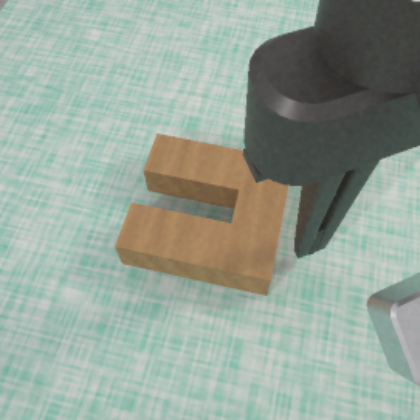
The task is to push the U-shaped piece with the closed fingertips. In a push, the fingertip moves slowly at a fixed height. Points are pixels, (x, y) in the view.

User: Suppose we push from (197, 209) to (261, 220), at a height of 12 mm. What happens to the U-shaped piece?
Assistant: It slides along with almost no turn.
